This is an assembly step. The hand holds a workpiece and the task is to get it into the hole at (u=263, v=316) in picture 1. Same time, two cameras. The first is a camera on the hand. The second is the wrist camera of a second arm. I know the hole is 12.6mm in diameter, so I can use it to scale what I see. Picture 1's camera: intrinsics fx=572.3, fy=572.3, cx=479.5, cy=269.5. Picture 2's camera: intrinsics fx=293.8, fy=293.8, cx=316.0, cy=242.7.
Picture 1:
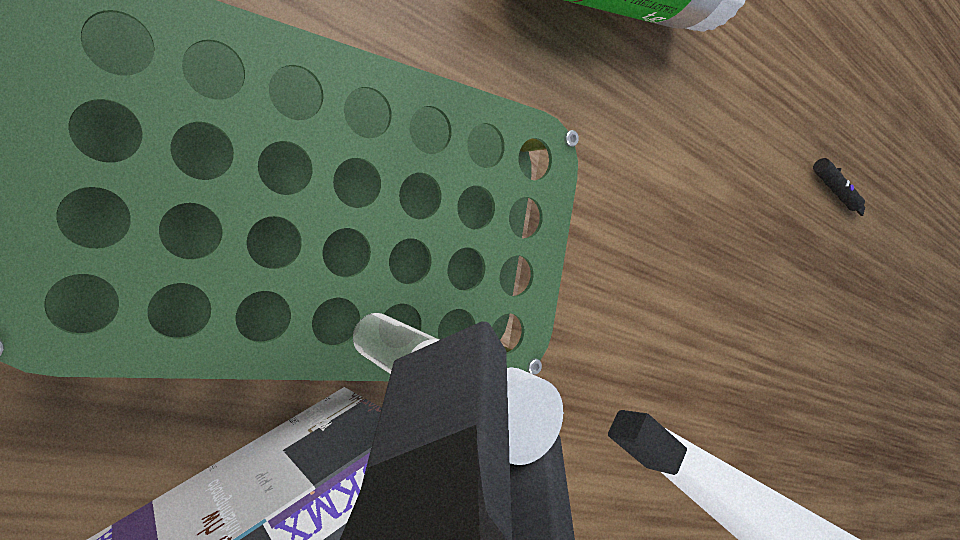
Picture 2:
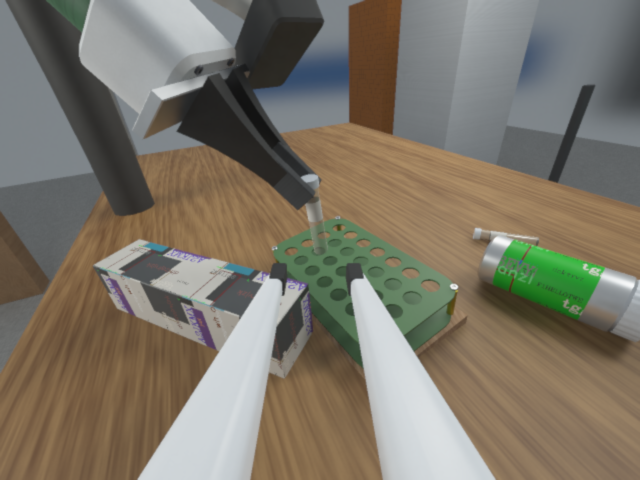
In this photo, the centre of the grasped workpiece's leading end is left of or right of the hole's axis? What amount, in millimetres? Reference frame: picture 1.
Right, 16.8 mm
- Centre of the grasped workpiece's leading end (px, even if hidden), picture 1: (373, 334)
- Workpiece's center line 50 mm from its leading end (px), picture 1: (504, 408)
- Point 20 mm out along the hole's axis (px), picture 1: (283, 334)
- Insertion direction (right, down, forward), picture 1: [-0.52, -0.11, 0.85]
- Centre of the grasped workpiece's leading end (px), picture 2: (321, 251)
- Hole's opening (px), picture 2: (312, 270)
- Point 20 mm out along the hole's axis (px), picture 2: (308, 250)
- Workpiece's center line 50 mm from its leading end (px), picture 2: (310, 186)
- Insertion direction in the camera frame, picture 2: [0.15, 0.81, 0.57]
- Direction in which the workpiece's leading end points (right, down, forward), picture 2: [0.15, 0.81, 0.57]
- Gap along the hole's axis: 27.5 mm
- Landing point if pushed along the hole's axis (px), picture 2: (326, 279)
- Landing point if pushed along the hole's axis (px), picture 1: (333, 312)
